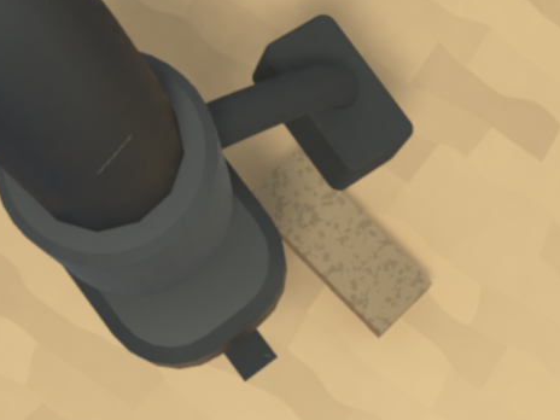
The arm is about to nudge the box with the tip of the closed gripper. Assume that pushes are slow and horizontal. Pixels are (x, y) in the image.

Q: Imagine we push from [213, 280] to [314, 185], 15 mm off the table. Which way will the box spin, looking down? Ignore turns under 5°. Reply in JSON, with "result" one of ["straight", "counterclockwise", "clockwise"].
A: {"result": "clockwise"}
